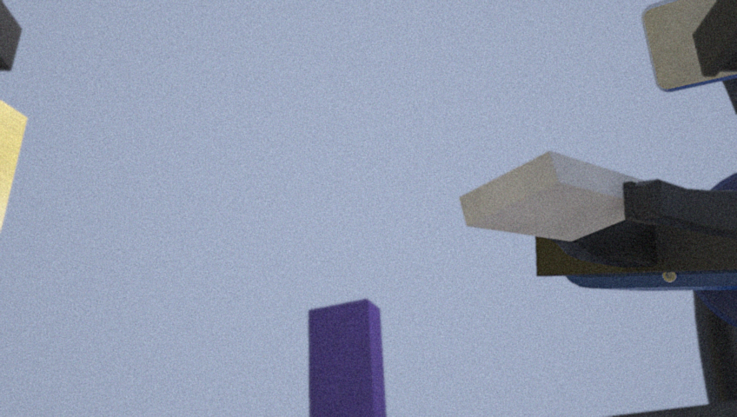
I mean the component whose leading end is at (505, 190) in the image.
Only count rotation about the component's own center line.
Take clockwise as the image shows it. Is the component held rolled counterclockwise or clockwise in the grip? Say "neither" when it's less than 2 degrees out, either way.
counterclockwise

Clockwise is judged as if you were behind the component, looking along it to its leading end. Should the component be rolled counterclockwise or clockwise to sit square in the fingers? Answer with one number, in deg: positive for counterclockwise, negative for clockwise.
16.6

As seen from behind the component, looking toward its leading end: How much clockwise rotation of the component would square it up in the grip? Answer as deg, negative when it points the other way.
-16.6

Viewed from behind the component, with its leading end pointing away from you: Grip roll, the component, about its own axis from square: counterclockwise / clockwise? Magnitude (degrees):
clockwise, 16.6 degrees
